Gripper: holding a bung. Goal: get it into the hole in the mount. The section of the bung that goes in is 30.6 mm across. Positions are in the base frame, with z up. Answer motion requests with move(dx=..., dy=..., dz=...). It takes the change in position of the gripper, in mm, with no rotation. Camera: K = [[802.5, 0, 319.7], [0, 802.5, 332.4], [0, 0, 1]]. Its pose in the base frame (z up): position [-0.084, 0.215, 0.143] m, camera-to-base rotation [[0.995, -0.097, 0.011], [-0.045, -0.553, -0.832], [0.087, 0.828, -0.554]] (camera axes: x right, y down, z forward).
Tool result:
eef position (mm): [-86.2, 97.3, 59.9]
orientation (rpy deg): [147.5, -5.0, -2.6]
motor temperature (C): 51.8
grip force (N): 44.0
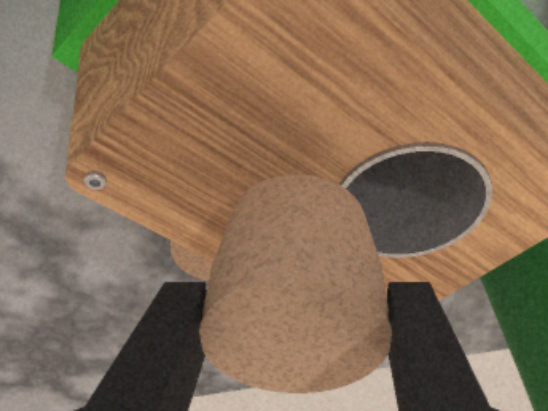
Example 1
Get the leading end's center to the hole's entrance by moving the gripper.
move(dx=24.3, dy=-13.1, dz=-13.7)

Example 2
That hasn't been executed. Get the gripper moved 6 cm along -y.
move(dx=0.0, dy=-60.0, dz=0.0)
